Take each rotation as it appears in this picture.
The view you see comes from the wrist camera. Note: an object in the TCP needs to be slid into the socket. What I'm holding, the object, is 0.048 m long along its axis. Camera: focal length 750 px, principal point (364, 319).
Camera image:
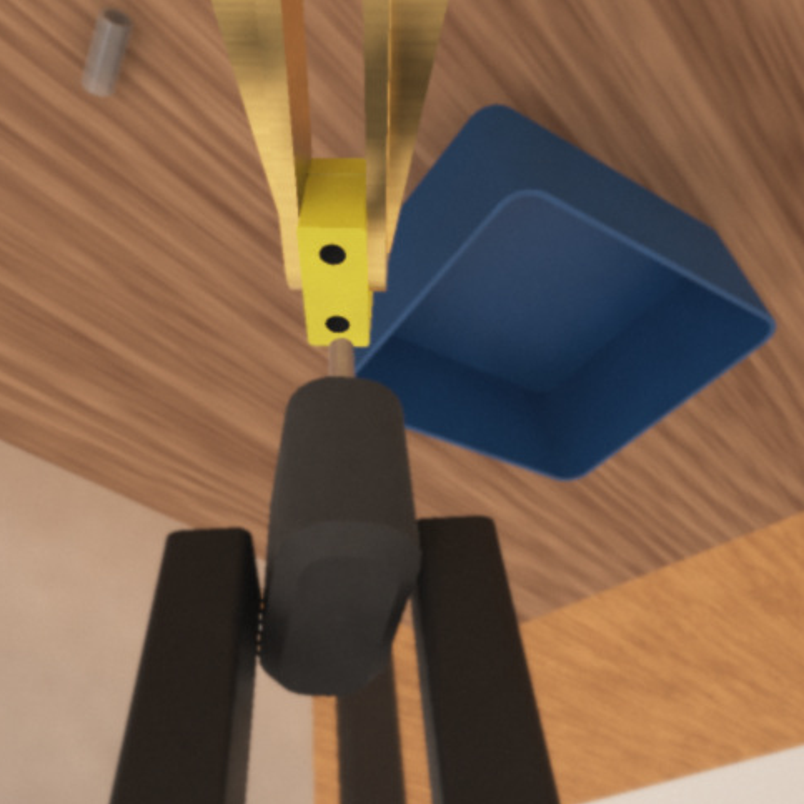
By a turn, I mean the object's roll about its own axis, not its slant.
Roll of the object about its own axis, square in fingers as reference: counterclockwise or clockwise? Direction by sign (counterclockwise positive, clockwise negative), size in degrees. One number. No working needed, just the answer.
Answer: -12
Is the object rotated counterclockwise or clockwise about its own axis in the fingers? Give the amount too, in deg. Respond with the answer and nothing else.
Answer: Clockwise, 12°
